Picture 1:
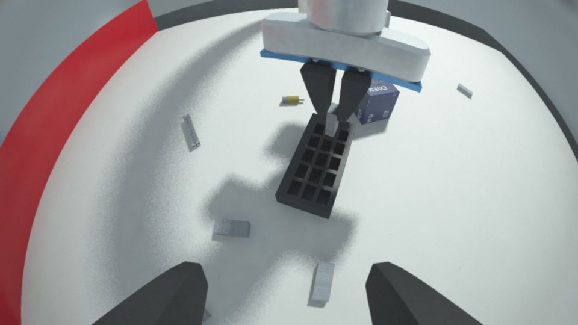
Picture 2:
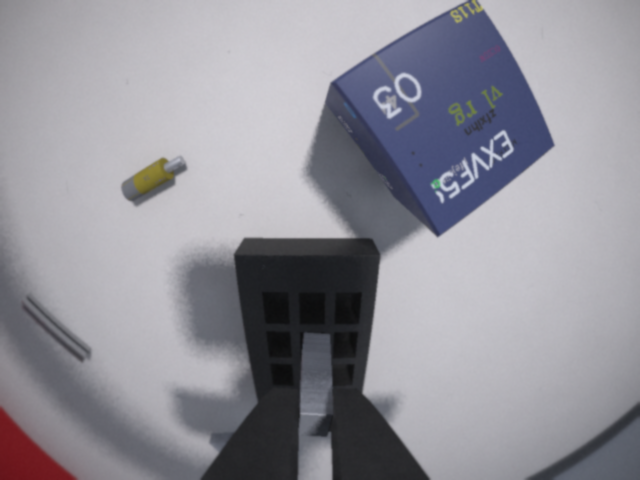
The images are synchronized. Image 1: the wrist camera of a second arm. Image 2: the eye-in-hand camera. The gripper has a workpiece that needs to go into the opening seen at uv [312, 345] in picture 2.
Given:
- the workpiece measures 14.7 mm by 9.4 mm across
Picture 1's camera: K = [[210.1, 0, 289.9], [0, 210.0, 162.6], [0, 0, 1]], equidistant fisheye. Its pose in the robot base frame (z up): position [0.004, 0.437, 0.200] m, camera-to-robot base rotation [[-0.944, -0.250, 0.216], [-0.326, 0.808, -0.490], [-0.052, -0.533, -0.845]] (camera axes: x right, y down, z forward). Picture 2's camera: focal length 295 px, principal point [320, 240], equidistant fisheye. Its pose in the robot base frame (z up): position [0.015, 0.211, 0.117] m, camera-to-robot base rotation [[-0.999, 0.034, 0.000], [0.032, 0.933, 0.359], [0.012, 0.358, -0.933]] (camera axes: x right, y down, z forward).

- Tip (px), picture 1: [331, 131]
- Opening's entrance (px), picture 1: [326, 145]
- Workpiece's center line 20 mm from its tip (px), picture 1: [332, 118]
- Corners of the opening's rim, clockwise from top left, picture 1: [323, 138], [333, 141], [329, 152], [319, 149]
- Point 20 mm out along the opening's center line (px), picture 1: [328, 133]
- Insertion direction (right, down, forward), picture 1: [0.05, 0.53, 0.84]
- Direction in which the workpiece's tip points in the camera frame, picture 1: [0.08, 0.48, 0.87]
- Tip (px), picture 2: [315, 346]
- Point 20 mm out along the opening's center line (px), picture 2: [311, 379]
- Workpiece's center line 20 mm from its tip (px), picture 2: [314, 388]
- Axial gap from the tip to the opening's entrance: 12 mm
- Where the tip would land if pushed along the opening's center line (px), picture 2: [315, 326]
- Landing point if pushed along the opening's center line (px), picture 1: [330, 138]

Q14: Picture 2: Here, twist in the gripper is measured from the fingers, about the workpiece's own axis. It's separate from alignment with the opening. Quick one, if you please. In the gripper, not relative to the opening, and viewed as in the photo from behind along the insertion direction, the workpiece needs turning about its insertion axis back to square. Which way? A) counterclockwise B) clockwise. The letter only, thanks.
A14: A

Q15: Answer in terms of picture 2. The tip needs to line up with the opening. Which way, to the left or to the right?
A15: Left

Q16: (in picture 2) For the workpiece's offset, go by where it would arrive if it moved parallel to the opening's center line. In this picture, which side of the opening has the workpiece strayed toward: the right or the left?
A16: It has strayed toward the right.

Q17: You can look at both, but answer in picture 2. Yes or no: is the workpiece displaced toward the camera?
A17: Yes

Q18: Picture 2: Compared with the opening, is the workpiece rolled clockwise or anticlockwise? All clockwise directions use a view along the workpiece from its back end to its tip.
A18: Clockwise

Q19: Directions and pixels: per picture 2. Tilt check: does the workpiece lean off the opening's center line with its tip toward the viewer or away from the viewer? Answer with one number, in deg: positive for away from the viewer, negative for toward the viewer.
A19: -4

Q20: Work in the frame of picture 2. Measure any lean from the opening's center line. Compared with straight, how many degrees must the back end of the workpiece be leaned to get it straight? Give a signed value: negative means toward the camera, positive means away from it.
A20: -4°

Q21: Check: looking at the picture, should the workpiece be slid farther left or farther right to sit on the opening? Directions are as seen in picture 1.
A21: Farther left
